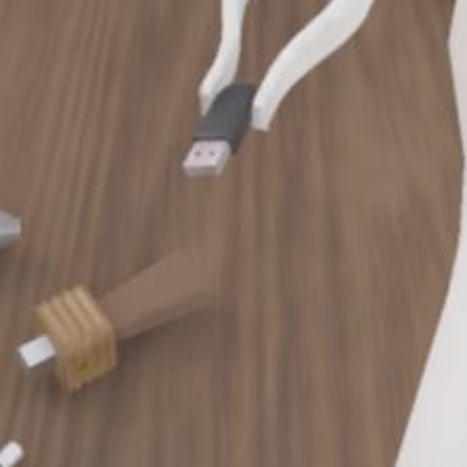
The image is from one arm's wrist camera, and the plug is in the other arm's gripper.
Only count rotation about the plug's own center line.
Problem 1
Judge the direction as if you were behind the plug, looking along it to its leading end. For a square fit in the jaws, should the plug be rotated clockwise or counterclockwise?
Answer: counterclockwise

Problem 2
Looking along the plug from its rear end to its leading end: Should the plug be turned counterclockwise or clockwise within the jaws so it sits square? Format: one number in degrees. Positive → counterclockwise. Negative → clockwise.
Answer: +19.2

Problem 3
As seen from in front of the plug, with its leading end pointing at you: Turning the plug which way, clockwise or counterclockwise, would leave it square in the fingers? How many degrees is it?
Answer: clockwise, 19.2 degrees

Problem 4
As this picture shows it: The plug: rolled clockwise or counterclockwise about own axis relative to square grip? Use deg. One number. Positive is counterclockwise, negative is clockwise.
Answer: +19.2
